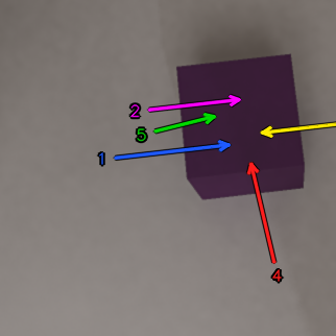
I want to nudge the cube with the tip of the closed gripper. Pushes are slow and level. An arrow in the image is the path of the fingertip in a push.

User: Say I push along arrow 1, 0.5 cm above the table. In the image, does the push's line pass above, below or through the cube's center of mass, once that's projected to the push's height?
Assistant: Through it

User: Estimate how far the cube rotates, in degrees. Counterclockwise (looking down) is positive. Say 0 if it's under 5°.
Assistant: 0
